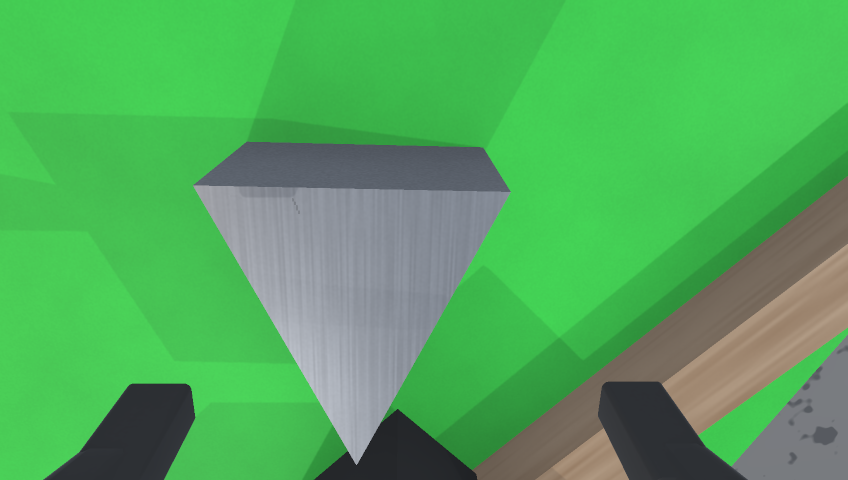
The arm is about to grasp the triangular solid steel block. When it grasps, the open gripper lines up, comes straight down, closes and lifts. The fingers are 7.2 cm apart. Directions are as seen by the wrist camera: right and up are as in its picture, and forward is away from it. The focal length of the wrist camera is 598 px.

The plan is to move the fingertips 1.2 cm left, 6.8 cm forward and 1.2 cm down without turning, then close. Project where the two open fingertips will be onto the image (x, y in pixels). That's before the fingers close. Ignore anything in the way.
[245, 377] and [492, 376]

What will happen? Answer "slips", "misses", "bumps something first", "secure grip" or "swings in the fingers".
slips

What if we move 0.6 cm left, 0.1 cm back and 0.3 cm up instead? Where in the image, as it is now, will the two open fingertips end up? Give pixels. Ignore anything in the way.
[155, 386] and [566, 384]

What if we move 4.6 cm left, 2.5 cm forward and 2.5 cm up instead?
[26, 253] and [358, 254]

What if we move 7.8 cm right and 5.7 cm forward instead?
[562, 344] and [821, 344]

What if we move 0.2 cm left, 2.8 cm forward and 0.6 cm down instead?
[231, 396] and [552, 394]

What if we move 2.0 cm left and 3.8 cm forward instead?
[173, 358] and [472, 357]

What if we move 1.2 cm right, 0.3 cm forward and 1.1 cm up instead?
[265, 337] and [656, 336]

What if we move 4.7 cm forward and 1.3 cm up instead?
[264, 302] and [546, 302]

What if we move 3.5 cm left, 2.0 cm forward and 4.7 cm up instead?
[63, 150] and [409, 154]
